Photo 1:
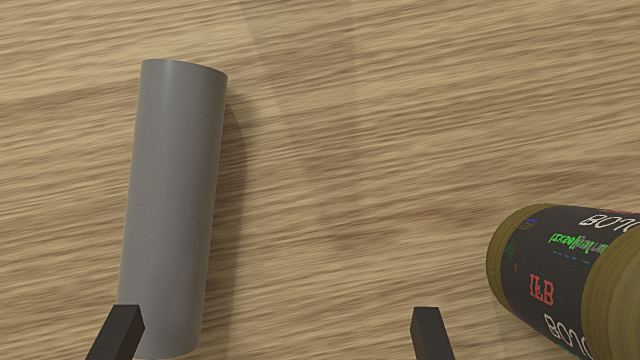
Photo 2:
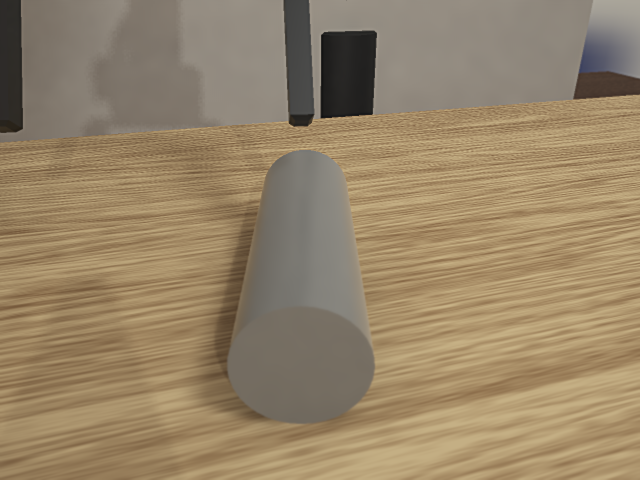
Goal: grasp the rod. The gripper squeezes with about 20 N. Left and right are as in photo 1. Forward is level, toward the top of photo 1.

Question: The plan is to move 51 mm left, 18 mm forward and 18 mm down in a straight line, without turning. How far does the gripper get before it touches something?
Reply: All the way
